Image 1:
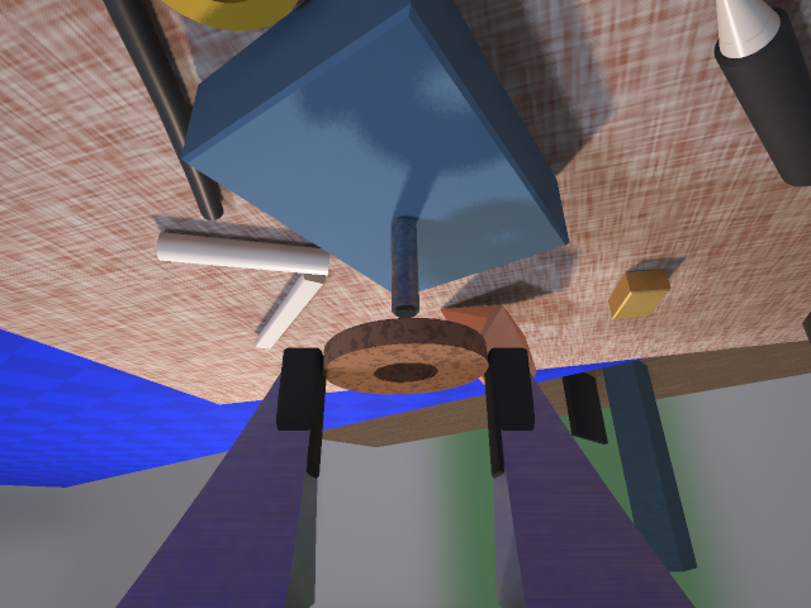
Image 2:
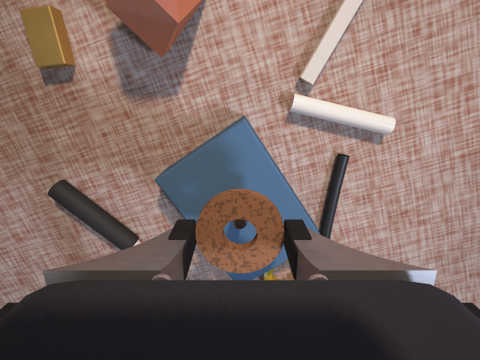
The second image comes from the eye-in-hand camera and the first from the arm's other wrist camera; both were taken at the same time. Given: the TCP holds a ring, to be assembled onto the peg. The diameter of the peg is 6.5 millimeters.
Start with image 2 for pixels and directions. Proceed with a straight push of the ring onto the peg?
Yes. It's lined up and straight, so guide it straight on.
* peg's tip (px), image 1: [405, 314]
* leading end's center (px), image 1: [405, 349]
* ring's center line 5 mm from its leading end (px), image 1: [405, 371]
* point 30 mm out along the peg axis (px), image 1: [408, 448]
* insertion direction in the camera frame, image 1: [-0.02, -0.90, 0.43]
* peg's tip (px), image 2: [239, 223]
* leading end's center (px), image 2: [240, 228]
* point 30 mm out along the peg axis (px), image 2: [237, 261]
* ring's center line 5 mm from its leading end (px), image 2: [239, 234]
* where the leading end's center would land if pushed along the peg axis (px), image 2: [240, 220]
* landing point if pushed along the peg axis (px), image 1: [404, 316]

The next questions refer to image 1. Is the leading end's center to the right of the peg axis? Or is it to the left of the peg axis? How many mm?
0.4 mm left
